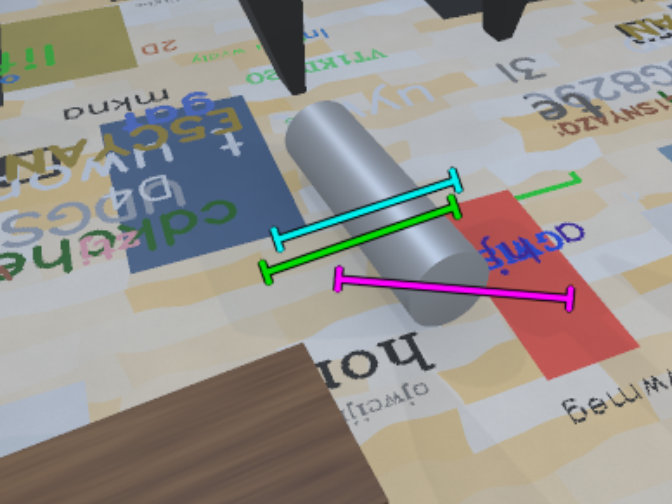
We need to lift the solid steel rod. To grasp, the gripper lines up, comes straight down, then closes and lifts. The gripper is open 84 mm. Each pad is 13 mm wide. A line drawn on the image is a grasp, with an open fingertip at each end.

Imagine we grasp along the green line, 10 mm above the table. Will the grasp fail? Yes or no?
No
